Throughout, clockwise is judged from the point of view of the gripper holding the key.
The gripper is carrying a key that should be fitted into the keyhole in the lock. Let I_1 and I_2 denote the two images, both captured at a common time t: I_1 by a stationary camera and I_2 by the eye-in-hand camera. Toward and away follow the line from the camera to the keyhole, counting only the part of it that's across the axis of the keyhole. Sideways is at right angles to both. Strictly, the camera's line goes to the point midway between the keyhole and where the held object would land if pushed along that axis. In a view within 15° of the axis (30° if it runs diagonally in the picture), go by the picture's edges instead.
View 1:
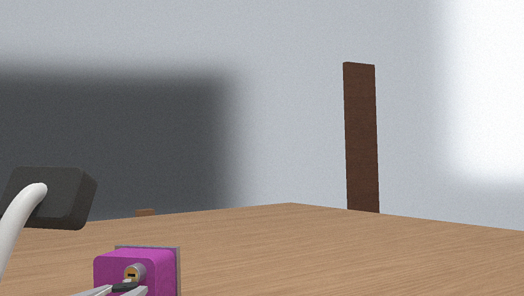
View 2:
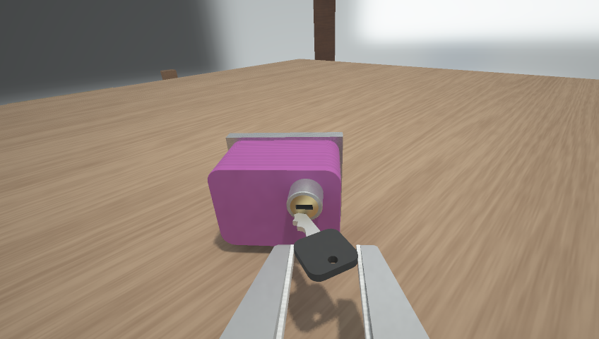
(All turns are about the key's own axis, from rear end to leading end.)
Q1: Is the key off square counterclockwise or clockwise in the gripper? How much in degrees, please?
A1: 0.5° counterclockwise

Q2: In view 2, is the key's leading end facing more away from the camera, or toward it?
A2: Away
